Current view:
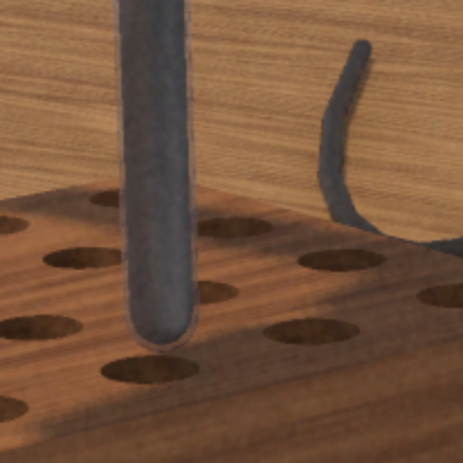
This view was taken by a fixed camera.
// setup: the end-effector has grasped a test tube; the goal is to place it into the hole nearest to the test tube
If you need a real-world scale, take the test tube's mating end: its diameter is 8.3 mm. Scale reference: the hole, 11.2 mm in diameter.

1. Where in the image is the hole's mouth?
[149, 369]
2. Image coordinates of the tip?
[162, 350]
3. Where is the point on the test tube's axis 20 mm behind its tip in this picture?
[156, 174]
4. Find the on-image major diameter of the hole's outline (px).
100
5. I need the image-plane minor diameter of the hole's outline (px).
28
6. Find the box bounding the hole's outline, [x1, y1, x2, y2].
[100, 355, 199, 383]
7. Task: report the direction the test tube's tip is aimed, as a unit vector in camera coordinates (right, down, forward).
[0.05, 0.96, 0.29]
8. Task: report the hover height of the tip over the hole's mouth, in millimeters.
3
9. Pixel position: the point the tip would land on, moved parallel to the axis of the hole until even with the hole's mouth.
[163, 372]
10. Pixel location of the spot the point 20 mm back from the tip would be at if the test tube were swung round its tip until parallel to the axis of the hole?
[156, 174]
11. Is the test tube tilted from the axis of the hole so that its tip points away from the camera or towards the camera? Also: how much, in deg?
0 degrees
